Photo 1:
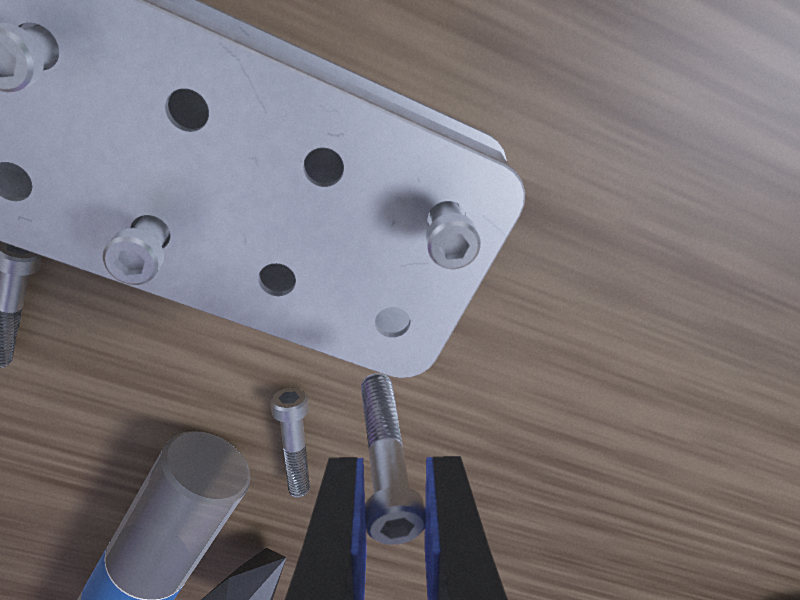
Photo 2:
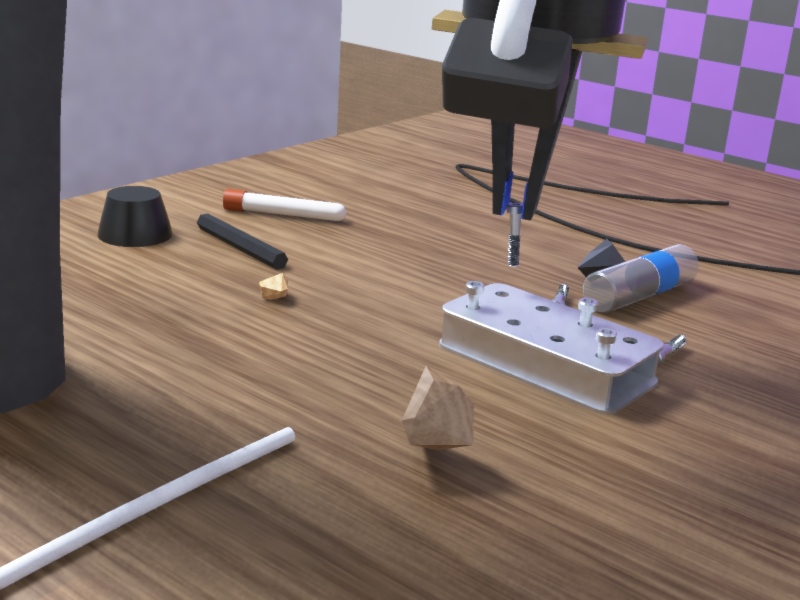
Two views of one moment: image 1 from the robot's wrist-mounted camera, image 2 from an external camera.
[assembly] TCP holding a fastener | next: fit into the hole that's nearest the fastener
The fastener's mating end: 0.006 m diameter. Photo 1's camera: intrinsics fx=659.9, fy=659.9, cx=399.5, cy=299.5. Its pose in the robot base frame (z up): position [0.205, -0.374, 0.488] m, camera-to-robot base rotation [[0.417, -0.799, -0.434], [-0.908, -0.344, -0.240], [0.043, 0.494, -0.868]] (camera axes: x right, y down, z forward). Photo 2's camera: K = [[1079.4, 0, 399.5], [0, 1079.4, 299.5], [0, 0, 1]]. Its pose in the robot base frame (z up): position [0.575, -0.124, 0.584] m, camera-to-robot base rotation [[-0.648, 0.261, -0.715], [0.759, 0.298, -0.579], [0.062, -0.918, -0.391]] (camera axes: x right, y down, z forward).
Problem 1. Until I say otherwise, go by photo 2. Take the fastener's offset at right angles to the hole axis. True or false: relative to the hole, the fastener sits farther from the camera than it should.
True
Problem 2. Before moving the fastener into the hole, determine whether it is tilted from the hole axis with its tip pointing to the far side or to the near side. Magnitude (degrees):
near side, 7 degrees
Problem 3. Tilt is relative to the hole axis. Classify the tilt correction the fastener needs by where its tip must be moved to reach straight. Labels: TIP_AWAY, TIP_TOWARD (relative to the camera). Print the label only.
TIP_AWAY
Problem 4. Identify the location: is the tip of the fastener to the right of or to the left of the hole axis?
right
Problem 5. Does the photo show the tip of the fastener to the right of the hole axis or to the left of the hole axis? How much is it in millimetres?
right, 4.2 mm
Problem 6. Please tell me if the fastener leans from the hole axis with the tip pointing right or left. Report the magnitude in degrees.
right, 4 degrees
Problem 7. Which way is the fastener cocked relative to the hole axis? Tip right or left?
right
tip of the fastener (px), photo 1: (376, 384)
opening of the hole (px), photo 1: (392, 322)
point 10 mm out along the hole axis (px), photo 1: (394, 349)
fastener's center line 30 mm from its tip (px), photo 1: (395, 519)
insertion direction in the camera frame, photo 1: [-0.04, -0.49, 0.87]
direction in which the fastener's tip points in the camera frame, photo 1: [-0.13, -0.58, 0.80]
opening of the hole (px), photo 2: (502, 294)
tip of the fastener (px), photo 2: (513, 265)
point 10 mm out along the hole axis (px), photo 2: (504, 276)
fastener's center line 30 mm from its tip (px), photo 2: (515, 207)
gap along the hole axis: 15.1 mm
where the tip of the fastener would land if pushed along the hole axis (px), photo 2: (510, 292)
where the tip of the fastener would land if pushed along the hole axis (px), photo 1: (375, 340)
